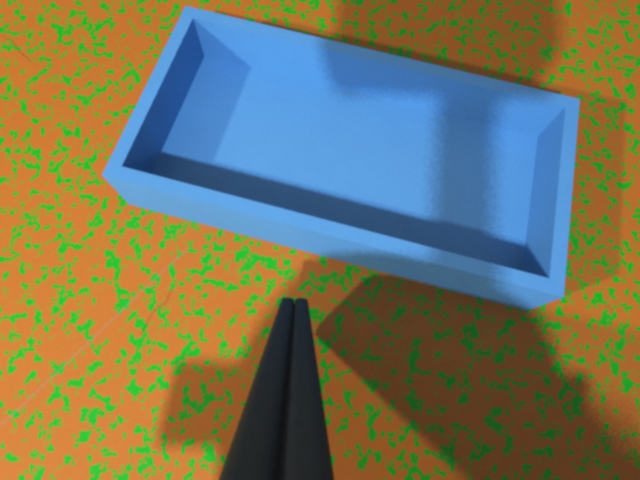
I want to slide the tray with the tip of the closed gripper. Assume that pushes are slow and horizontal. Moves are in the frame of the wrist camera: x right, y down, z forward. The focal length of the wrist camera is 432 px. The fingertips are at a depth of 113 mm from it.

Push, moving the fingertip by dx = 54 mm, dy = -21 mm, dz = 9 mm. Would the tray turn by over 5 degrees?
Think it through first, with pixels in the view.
The push goes from (294, 318) to (488, 237).
In the view, it goes mostly right.
The center of mass is at (349, 158). Projected to the push's height, it's at (350, 149).
The push's line passes below the center of mass.
Pushing right, below the center of mass, turns it counterclockwise.
Answer: Yes.
